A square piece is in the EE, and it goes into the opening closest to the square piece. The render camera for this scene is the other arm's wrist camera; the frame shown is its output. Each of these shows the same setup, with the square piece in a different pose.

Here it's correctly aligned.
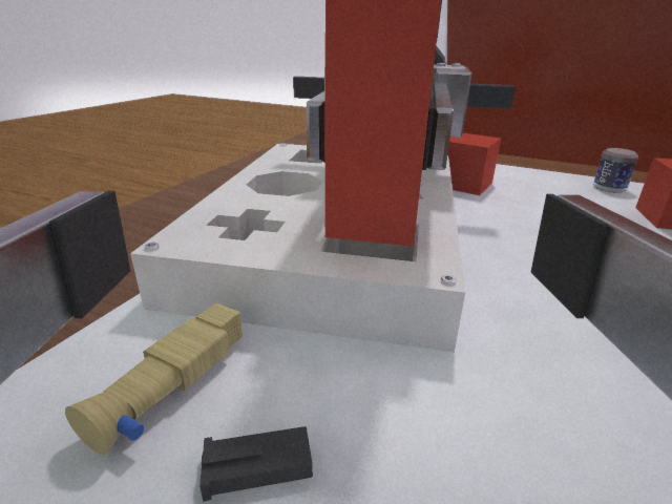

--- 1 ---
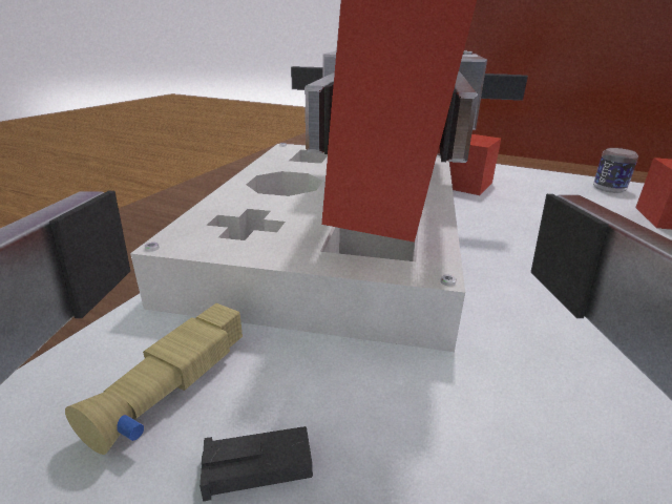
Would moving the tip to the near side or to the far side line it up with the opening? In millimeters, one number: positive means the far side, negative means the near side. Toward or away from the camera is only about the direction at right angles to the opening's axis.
+6.6
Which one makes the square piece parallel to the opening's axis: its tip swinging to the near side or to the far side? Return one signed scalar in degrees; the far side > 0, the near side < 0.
-10
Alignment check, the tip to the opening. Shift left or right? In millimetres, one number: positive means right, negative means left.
+0.5
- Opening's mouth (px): [373, 236]
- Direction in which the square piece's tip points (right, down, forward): [-0.10, 0.78, 0.61]

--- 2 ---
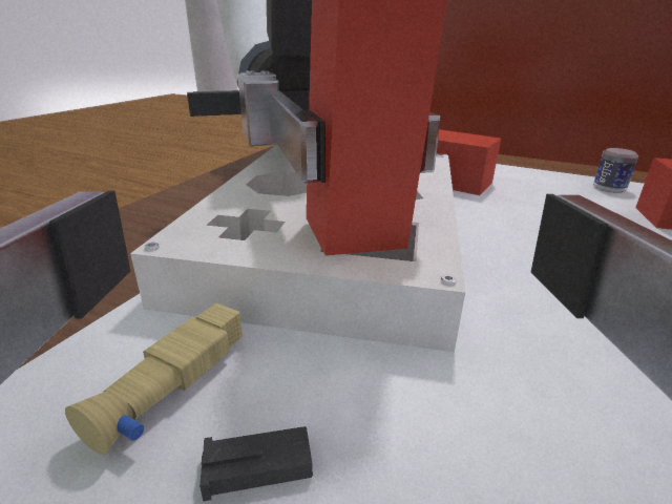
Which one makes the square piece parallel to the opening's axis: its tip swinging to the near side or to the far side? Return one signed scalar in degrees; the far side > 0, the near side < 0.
-1
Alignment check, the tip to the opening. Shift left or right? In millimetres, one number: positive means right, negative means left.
+7.9
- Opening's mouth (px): [373, 236]
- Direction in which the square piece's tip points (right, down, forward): [-0.07, 0.88, 0.48]

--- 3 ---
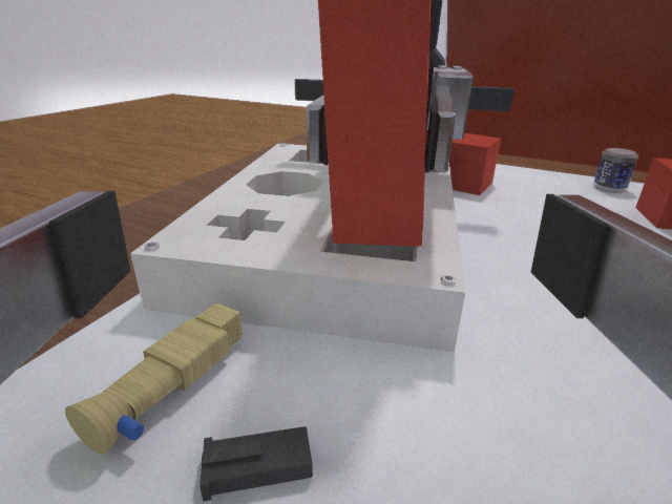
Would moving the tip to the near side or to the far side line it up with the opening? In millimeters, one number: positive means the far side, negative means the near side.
-0.7
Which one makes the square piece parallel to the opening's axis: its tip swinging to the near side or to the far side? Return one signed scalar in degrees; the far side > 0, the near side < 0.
+2
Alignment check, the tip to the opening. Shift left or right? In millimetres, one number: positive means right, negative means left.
-3.3
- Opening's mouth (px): [373, 236]
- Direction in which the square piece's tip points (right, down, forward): [0.05, 0.91, 0.42]

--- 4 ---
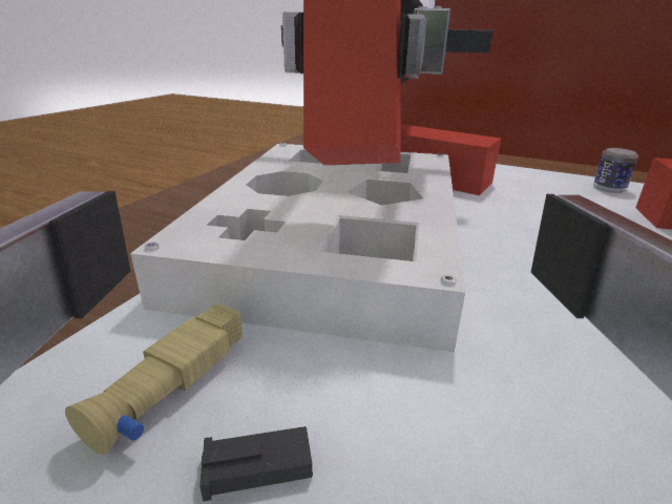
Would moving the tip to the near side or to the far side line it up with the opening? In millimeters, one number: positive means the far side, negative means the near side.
-6.8
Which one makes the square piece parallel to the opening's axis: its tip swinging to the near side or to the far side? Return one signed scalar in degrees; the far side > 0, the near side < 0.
+27
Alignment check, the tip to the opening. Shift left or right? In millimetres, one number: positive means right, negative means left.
+8.6
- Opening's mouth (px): [373, 236]
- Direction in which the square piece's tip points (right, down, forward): [0.00, 1.00, 0.01]

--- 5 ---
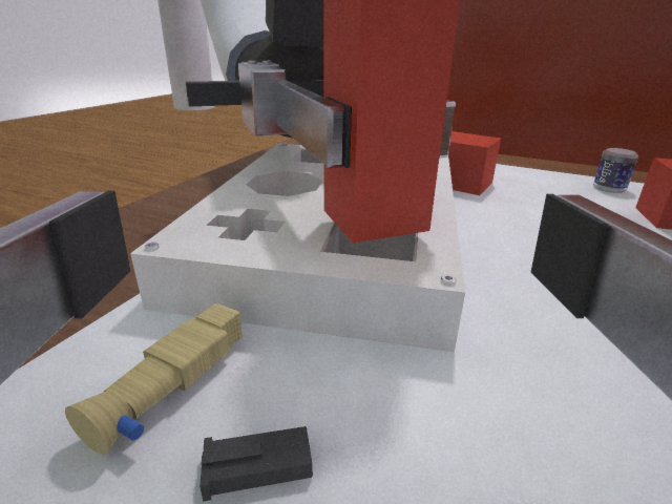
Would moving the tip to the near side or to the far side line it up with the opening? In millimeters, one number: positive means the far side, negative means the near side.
-5.3
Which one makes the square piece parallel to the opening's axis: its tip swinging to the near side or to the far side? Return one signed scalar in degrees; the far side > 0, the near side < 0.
0
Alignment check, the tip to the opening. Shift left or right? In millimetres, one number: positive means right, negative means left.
-0.1
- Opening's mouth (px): [373, 236]
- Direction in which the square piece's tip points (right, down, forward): [-0.02, 0.89, 0.46]

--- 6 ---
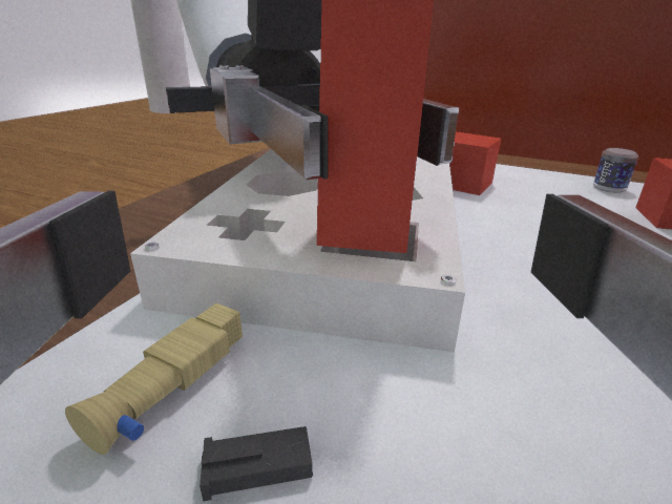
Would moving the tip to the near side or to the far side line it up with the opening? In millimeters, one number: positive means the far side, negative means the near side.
+3.3
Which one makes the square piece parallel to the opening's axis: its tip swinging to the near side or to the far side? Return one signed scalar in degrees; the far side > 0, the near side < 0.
+6
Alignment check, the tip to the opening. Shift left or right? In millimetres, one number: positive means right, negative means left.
+3.5
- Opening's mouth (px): [373, 236]
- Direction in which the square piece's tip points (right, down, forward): [-0.04, 0.93, 0.37]

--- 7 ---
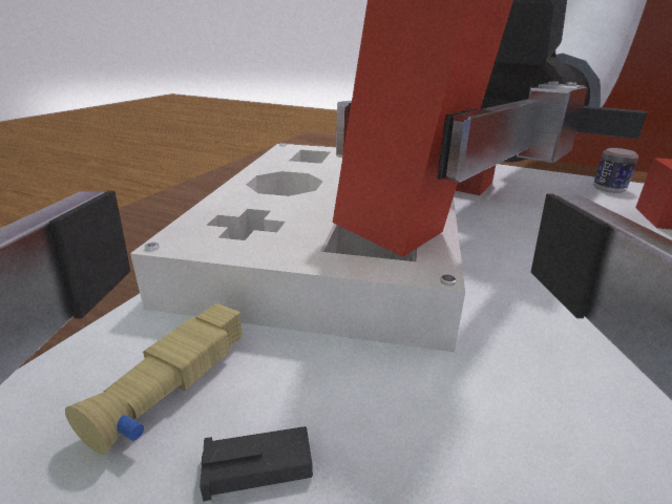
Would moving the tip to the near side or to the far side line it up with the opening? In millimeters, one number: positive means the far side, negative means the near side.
-1.4
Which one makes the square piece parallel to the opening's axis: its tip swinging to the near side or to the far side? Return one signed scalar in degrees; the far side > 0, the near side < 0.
-1
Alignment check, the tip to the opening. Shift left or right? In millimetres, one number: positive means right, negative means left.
-6.3
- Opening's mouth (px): [373, 236]
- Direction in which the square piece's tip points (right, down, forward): [-0.15, 0.86, 0.49]
